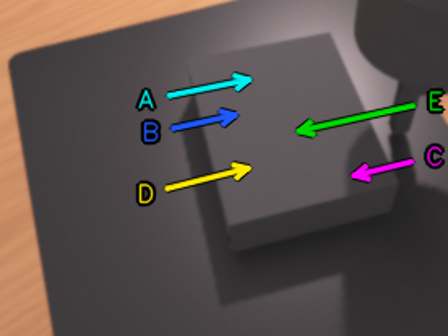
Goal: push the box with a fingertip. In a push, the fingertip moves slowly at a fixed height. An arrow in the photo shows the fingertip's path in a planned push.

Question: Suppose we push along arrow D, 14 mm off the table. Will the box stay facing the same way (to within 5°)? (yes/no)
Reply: no
